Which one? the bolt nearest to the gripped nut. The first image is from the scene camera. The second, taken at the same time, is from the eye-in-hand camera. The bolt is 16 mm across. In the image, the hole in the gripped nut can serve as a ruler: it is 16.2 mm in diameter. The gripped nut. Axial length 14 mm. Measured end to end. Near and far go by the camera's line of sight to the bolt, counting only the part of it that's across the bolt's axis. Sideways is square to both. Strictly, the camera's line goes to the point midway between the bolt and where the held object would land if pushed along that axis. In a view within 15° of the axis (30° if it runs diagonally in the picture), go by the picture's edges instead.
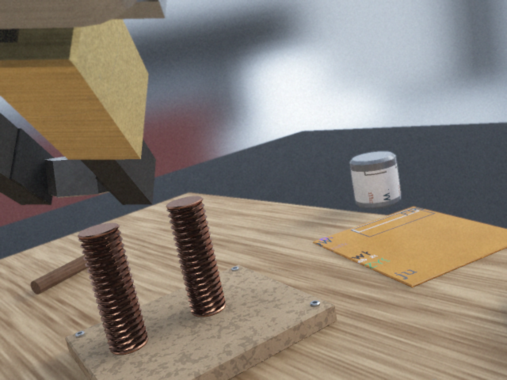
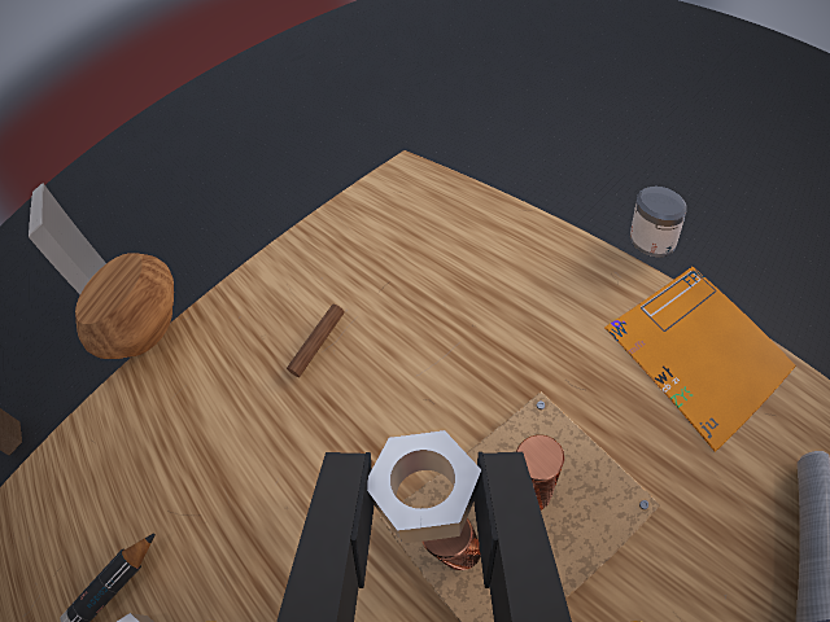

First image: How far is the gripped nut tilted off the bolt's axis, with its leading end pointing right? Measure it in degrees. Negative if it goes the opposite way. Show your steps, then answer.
Leading end at (87, 191)
10 mm back along its center line: (84, 165)
If it were straight, that would be at (80, 166)
The difference has a component of 3.7 px right
At about 2.72 px/mm, that's 3.7 / 2.72 = 1.4 mm
Its rear end leans asin(1.4 / 10) = 8° that way, so its leading end points left
Answer: -8
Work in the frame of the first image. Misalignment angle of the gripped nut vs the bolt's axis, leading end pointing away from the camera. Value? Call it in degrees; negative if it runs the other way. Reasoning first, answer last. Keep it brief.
If it were straight, the gripped nut would be seen about 81° from end-on
It's seen about 84° from end-on
Its rear end leans 84 - 81 = 3° away from the camera, so its leading end points towards the camera
Answer: -3
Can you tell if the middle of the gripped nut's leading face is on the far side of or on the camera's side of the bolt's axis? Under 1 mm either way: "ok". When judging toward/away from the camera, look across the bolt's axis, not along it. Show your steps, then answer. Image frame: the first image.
Leading end at (87, 191), bolt at (98, 229)
Gap along the axis ≈ 13.6 mm
Pushed straight on, it lands at (96, 224)
Its miss has a component of 5.4 px away from the camera
Scale that way ≈ 0.59 px/mm
Offset = 5.4 / 0.59 = 9.2 mm
Answer: far side
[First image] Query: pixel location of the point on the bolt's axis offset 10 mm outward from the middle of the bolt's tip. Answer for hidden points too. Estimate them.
(91, 204)
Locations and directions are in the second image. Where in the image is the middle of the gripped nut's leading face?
(425, 496)
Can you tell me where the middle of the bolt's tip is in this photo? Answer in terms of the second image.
(446, 533)
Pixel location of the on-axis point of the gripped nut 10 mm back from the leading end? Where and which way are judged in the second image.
(423, 483)
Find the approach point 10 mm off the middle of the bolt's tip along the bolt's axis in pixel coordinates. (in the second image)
(441, 527)
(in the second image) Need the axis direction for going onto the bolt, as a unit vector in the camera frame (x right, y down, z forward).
[0.19, 0.61, 0.77]
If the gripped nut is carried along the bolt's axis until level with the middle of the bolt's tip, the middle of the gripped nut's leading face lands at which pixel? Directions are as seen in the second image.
(433, 507)
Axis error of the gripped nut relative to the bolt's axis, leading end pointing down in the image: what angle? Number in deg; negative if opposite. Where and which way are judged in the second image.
6
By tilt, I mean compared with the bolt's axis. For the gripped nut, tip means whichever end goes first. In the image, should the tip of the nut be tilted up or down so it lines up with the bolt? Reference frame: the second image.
up
